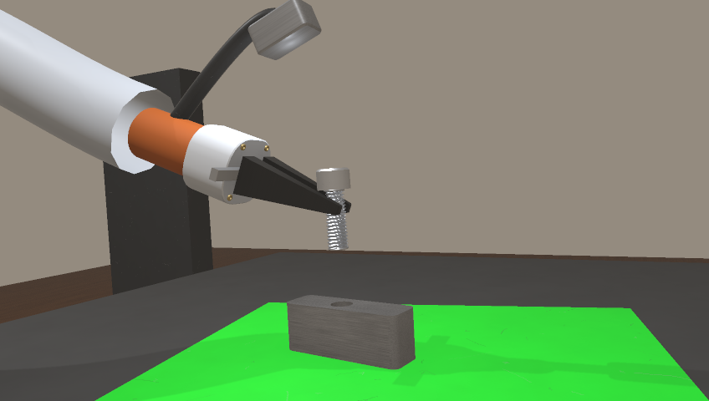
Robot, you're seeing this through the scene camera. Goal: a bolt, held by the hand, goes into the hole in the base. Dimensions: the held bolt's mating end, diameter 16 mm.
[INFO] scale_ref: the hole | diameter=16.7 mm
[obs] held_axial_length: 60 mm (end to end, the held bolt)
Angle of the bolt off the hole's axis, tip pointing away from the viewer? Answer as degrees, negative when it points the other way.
+0.1
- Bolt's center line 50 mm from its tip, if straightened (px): [334, 181]
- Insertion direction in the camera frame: [0.05, 1.00, 0.05]
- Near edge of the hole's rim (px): [341, 306]
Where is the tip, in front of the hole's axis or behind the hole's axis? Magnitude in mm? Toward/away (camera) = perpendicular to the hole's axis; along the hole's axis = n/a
Hard to tell from this view: somewhere between 10.0 mm in front and 3.0 mm behind. A closer look or another angle would help.
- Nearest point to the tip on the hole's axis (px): [338, 249]
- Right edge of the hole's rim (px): [352, 303]
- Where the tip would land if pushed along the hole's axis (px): [341, 303]
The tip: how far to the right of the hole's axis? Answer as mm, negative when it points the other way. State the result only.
-0.3
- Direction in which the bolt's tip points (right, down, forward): [0.07, 1.00, 0.05]
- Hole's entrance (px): [341, 304]
